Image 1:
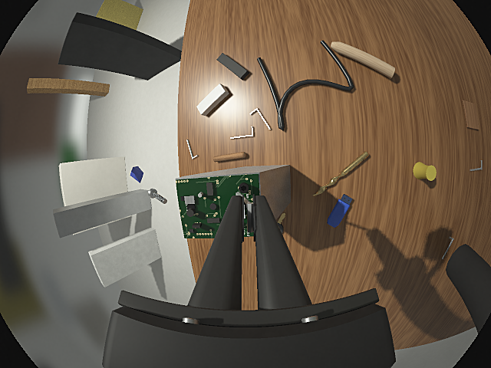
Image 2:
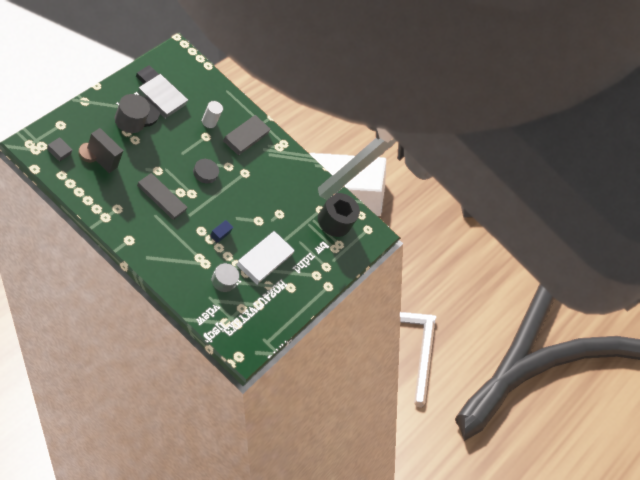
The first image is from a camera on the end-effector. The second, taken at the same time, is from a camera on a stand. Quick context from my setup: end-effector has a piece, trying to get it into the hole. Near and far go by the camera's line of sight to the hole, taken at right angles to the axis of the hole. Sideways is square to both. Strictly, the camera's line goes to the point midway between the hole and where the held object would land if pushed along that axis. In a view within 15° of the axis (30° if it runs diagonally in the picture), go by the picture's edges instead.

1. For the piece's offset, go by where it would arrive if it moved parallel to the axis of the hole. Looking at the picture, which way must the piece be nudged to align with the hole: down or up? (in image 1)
Up
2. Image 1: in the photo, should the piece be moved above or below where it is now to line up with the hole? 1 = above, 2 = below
1
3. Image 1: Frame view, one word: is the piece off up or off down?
down
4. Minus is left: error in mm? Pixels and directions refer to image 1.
-3.9 mm
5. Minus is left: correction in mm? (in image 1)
3.9 mm
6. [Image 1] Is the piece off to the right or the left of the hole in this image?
The left
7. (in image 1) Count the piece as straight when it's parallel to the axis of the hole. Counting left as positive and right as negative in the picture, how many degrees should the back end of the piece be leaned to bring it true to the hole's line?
11°
